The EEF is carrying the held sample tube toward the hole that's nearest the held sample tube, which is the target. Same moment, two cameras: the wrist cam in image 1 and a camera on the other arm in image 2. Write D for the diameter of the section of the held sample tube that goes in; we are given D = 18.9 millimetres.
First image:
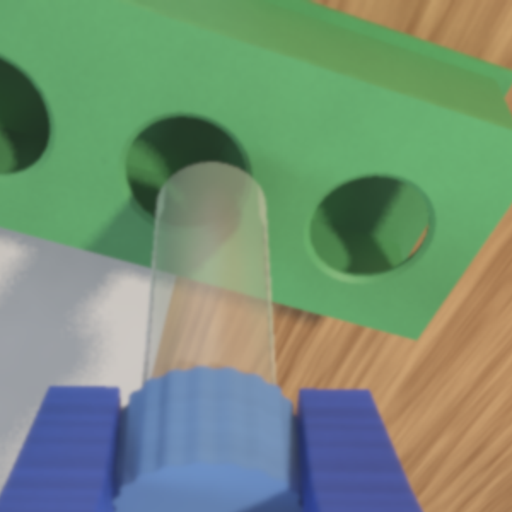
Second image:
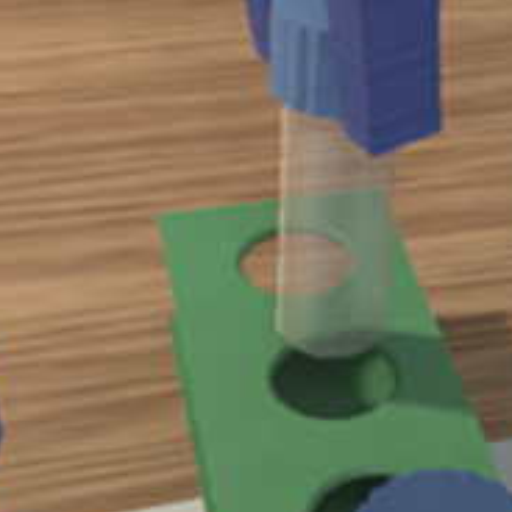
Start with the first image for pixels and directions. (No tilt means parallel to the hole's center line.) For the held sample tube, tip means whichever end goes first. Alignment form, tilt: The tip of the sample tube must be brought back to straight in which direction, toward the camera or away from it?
The tip must be brought back 5° away from the camera.
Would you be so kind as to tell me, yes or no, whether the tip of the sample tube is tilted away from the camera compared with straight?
No
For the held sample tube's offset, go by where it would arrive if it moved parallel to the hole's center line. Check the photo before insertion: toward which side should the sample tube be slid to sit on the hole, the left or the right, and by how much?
The left, 5.3 mm
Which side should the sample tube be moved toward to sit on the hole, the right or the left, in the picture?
left
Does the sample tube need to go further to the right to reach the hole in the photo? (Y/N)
N
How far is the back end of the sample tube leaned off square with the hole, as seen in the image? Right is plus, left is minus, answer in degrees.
4°
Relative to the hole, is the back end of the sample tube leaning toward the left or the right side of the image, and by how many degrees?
Toward the right side, 4 degrees
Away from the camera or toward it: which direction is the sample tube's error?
Away from the camera.
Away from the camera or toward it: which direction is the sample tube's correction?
Toward the camera.
